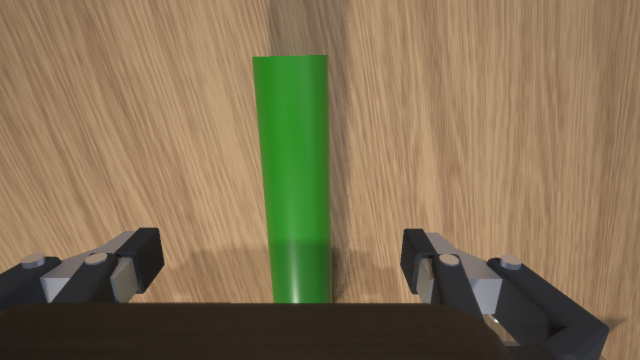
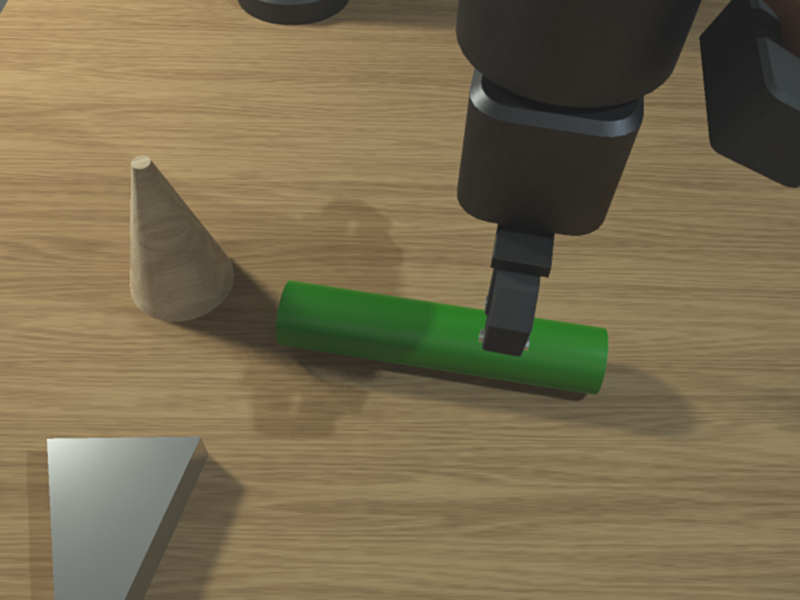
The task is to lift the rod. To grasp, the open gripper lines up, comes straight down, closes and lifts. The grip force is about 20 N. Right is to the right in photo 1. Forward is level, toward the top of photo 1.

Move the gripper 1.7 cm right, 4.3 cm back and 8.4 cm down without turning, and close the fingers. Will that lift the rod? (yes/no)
yes

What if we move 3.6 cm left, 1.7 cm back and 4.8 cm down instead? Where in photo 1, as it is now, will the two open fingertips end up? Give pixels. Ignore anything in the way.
(132, 224) and (293, 225)
